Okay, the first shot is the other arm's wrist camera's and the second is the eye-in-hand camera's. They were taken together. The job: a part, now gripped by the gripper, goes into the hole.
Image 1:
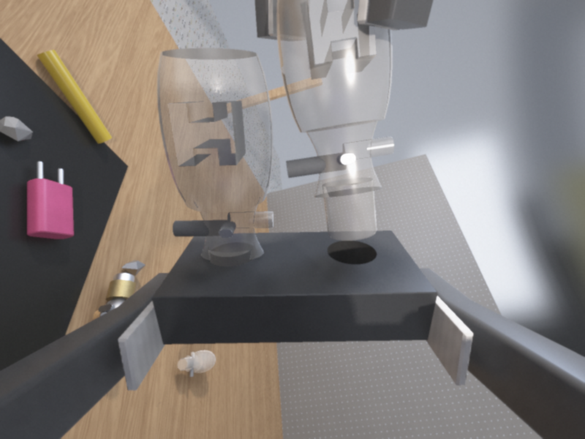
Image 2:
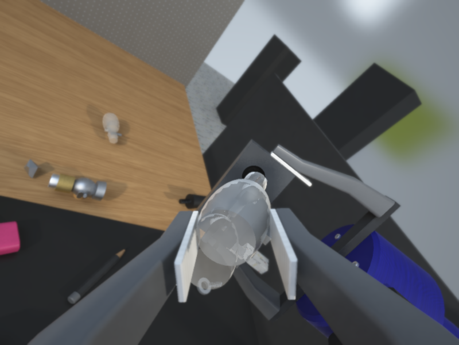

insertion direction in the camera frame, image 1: [0.02, 0.92, 0.39]
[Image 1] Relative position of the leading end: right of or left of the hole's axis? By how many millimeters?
0 mm
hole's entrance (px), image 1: (351,251)
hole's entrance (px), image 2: (253,176)
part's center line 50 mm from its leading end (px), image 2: (237,216)
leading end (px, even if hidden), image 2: (255,182)
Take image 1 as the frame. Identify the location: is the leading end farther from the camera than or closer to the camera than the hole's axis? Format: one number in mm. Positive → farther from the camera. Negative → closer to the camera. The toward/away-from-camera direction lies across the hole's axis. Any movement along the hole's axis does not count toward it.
-2
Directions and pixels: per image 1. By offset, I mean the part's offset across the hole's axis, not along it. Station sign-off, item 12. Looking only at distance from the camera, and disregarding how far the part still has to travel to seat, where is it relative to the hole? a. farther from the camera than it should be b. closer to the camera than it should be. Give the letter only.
b
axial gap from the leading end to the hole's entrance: 7 mm
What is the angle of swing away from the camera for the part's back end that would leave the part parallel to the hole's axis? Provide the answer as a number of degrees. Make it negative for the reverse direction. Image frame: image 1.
-7
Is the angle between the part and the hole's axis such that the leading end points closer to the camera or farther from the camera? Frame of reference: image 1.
closer
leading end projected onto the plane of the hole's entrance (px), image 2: (255,179)
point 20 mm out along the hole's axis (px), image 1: (355,192)
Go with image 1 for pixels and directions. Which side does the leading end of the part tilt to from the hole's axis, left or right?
right
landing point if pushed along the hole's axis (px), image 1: (350,254)
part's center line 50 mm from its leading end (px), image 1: (334,54)
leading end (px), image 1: (352,233)
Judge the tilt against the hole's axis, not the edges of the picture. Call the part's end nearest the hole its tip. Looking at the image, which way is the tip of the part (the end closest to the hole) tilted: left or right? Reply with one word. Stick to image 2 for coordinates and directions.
right
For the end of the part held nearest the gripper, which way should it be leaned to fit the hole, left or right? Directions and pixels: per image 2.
right
